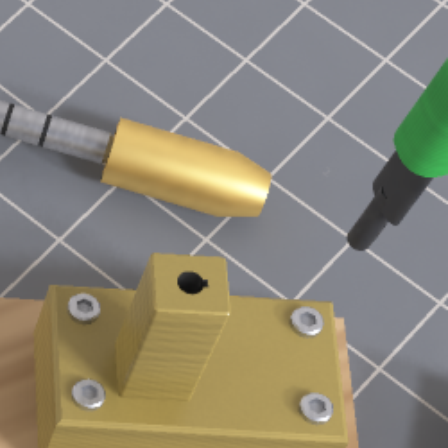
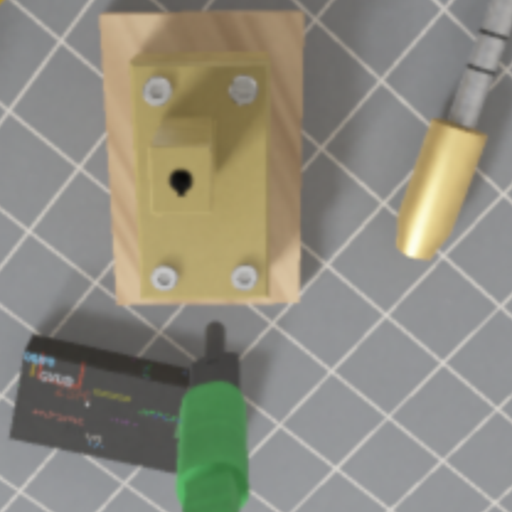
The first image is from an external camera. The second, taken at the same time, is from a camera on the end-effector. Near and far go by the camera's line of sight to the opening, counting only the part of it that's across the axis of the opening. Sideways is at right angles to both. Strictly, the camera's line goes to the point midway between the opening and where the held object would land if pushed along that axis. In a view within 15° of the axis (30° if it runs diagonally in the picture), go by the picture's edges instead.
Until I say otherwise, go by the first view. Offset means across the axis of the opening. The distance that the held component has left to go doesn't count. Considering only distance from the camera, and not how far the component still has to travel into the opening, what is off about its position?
It is too far from the camera
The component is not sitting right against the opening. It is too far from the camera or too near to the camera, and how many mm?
Too far from the camera, by 16.5 mm.
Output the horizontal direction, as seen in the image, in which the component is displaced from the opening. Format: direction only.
right
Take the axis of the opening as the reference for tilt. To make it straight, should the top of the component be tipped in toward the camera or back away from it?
It should be tipped 3.1 degrees in toward the camera.
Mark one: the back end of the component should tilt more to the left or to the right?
left
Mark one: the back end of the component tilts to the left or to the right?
right
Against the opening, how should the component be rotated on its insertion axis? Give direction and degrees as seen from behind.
Clockwise 15.4°
